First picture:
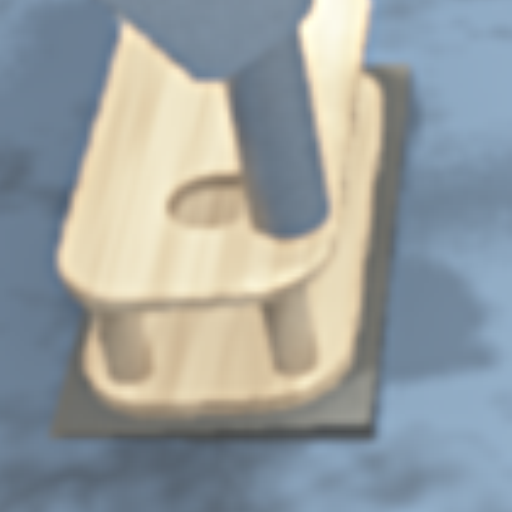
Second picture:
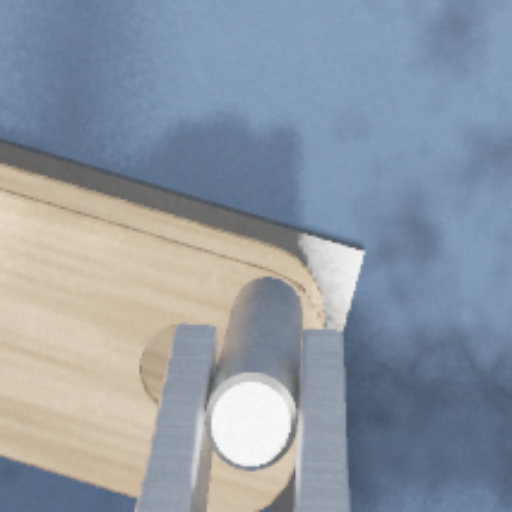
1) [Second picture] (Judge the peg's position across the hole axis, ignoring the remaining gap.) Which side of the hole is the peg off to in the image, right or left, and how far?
Right, 10.0 mm

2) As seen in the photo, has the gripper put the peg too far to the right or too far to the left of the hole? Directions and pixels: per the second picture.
It has put it too far to the right.

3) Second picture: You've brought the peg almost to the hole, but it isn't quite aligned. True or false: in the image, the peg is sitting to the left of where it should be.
False

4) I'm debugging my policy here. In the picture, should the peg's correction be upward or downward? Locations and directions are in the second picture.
Downward
